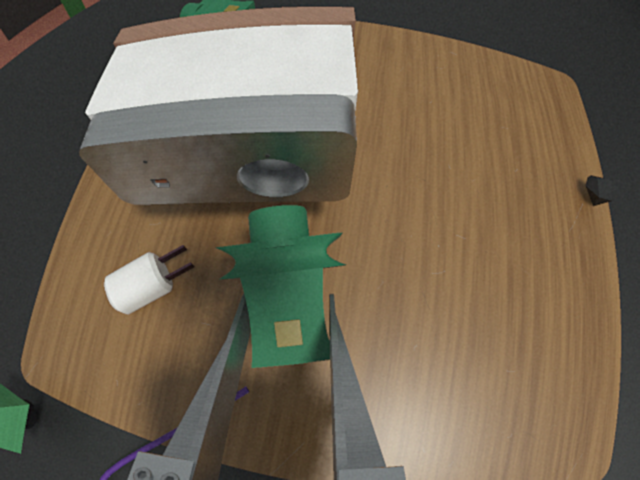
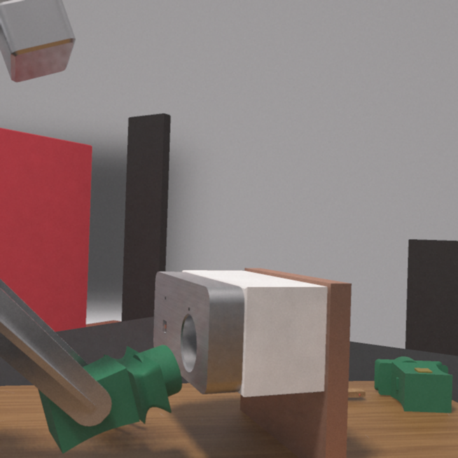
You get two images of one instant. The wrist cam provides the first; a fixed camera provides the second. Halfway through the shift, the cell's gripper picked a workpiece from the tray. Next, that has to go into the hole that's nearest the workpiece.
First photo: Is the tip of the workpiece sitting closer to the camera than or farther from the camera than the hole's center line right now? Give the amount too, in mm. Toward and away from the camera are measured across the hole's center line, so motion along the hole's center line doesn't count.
Farther, 13 mm
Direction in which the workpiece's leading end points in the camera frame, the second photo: [0.86, -0.24, 0.45]
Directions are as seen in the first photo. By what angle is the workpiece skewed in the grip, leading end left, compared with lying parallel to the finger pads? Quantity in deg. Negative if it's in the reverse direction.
7
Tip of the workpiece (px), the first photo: (277, 211)
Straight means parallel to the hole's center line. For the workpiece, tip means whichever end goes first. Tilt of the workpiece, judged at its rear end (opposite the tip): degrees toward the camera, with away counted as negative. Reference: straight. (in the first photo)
-15°
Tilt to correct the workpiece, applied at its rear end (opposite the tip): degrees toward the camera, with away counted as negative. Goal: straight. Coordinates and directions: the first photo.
15°
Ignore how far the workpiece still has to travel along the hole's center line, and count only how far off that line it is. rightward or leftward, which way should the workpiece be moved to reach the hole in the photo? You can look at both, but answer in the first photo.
leftward
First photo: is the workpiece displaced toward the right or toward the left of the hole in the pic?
toward the right
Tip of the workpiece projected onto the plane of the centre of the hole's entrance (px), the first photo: (278, 194)
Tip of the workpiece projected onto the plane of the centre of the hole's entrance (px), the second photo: (188, 367)
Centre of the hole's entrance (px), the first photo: (272, 179)
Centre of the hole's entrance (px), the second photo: (188, 342)
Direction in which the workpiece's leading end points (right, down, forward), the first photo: [-0.12, -0.99, 0.09]
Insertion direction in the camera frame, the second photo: [0.94, 0.03, 0.35]
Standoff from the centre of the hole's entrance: 10 mm
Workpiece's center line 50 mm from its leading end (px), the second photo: (85, 401)
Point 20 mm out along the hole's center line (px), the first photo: (270, 219)
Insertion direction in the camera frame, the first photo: [0.00, -0.93, 0.36]
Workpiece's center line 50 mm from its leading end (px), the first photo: (289, 316)
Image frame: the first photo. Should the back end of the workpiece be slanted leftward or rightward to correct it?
It should be slanted leftward.
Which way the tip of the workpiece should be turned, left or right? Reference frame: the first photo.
It should be turned to the right.
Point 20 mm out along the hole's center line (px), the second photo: (153, 343)
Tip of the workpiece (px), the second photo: (171, 367)
